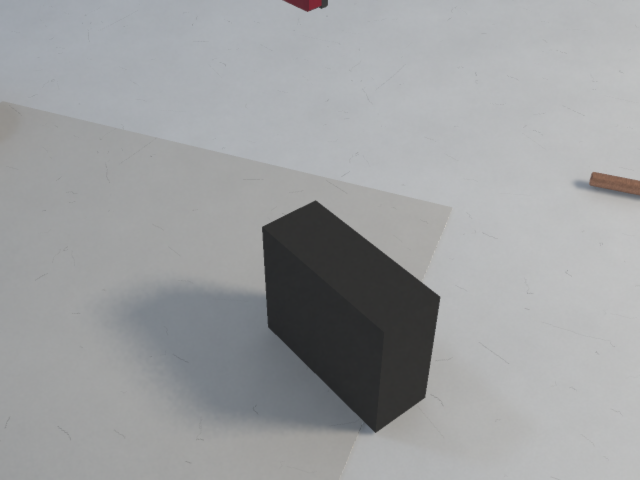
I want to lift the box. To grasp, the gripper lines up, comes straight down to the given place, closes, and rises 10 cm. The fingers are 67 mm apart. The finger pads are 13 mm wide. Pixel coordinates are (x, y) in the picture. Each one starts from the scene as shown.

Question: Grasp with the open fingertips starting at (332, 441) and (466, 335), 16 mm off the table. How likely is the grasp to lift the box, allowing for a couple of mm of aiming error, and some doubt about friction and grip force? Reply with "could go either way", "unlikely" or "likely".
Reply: likely

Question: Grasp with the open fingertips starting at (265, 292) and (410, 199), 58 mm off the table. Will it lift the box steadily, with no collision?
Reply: No

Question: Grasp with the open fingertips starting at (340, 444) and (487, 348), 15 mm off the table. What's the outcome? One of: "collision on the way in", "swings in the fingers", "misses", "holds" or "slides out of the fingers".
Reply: holds
